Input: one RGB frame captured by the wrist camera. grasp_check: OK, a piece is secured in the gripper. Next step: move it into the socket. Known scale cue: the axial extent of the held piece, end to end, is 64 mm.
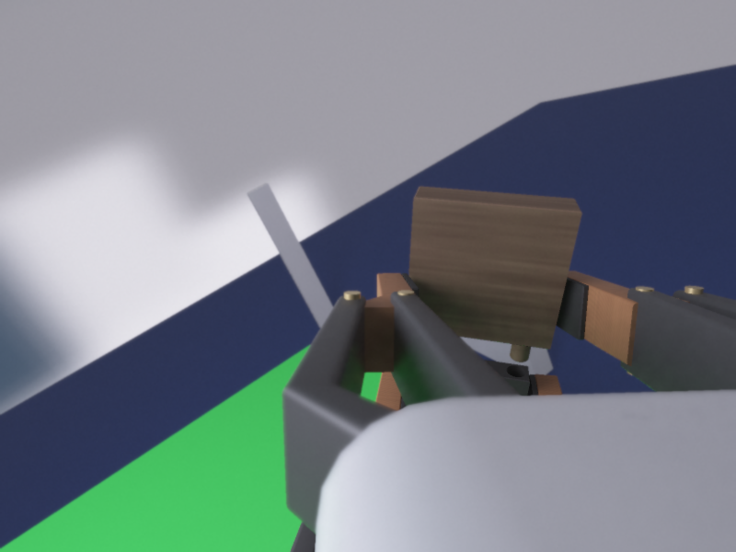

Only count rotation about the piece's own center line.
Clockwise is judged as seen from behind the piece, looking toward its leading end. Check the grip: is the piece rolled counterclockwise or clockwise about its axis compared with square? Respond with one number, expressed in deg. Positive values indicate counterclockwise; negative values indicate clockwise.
-17
